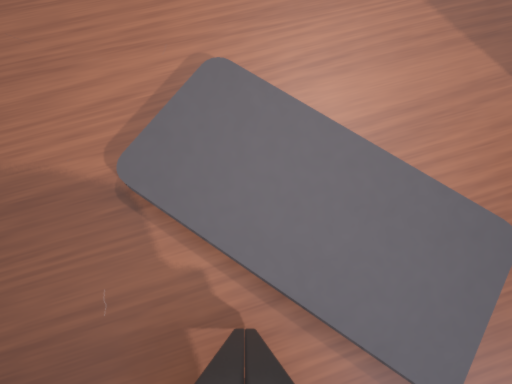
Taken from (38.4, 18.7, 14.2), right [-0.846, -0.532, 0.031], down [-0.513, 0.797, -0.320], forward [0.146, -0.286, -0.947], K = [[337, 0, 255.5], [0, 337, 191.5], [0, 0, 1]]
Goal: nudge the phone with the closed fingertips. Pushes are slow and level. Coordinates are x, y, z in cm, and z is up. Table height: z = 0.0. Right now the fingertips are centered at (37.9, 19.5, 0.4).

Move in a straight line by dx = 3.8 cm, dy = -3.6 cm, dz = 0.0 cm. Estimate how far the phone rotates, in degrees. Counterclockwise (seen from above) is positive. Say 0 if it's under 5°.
-13

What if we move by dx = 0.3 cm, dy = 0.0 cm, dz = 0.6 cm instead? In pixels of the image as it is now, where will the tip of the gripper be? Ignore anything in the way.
(237, 328)
